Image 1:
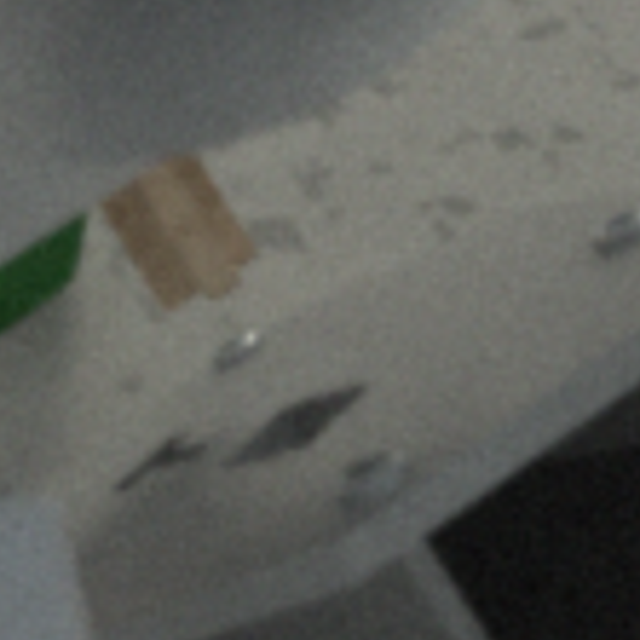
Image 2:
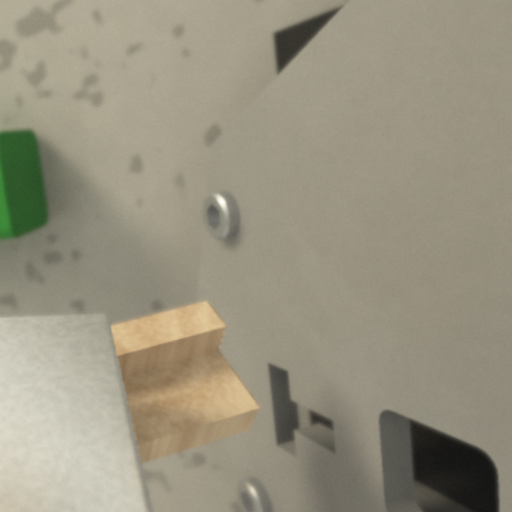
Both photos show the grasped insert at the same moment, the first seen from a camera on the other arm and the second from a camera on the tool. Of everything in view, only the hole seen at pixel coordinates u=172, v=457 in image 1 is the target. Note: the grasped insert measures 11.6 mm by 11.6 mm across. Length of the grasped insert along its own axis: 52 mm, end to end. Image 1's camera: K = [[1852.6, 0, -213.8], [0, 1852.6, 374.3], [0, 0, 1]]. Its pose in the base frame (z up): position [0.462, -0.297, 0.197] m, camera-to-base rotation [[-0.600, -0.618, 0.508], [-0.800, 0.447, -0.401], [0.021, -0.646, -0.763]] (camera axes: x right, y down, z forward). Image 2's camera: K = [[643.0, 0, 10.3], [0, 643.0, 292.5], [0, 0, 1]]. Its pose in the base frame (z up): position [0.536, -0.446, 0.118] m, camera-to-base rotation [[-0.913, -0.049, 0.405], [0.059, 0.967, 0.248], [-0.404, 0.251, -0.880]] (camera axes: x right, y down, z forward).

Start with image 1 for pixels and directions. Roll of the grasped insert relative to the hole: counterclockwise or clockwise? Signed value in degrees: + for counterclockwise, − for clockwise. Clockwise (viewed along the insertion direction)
-34
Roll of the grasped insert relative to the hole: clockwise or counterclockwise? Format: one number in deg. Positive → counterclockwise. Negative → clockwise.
-34
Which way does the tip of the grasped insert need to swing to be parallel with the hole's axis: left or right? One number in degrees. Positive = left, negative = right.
-1
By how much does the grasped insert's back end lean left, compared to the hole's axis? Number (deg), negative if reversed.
-1
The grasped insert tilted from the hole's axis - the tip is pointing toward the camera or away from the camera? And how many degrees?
away, 2°
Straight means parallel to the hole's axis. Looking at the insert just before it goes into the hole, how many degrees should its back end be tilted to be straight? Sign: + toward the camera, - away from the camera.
-2°
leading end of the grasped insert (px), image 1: [217, 288]
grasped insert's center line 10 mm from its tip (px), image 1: [169, 210]
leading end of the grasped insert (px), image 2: [228, 374]
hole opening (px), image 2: [301, 419]
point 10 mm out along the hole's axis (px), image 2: [228, 439]
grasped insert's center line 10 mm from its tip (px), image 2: [143, 398]
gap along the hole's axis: 13 mm
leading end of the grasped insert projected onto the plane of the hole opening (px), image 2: [336, 346]
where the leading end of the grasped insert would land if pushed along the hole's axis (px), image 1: [281, 388]
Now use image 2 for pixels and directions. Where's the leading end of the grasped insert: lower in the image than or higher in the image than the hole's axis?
higher
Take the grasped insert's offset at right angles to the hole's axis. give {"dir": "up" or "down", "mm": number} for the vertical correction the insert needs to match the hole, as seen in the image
{"dir": "down", "mm": 7}
